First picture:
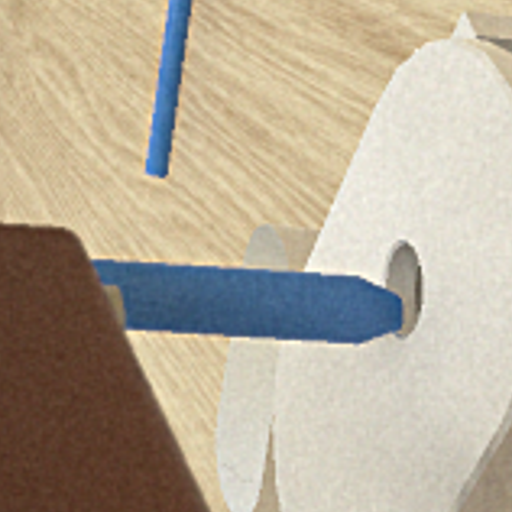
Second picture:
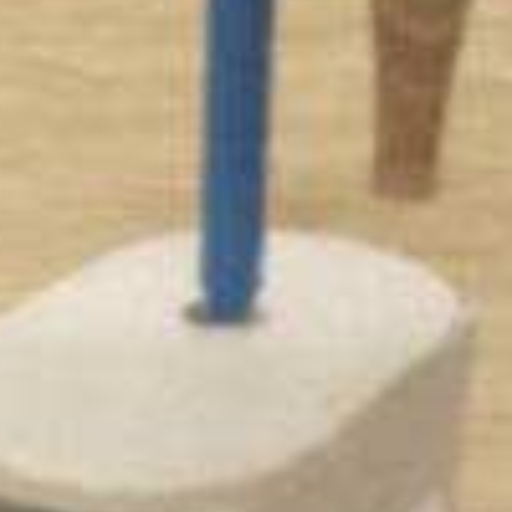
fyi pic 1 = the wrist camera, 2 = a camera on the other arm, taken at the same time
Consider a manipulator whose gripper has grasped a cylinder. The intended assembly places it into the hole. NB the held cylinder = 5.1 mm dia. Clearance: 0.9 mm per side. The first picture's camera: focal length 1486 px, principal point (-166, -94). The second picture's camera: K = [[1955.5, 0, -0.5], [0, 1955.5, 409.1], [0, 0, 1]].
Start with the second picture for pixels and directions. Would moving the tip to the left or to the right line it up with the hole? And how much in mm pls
0 mm

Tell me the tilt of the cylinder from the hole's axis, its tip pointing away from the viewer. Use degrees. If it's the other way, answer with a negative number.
3

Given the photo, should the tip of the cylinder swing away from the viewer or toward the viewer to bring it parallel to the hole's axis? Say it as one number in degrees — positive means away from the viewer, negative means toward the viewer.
-3

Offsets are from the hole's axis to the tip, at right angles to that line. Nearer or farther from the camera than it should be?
nearer

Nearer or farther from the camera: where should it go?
farther

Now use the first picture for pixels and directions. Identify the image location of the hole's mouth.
(401, 288)

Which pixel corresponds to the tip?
(397, 312)

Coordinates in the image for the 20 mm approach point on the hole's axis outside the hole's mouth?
(143, 261)

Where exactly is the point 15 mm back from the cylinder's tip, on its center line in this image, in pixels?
(201, 299)

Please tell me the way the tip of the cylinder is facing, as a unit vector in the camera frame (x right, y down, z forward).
[1.00, 0.07, 0.02]

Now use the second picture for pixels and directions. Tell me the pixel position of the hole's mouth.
(223, 313)

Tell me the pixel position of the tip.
(229, 319)

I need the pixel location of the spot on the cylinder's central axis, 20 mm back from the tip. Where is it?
(238, 72)

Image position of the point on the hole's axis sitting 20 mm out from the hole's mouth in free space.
(236, 65)

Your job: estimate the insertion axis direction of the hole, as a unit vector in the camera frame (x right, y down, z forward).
[0.00, 0.91, 0.42]

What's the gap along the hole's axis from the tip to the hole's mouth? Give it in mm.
0 mm

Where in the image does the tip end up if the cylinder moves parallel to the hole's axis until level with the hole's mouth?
(228, 321)

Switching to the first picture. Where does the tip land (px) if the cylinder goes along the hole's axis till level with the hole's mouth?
(399, 312)

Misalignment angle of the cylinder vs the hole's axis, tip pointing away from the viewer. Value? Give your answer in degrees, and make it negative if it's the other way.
-2

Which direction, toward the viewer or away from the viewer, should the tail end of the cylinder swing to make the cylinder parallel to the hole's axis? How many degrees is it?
toward, 2 deg

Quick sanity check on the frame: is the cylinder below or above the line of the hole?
Below
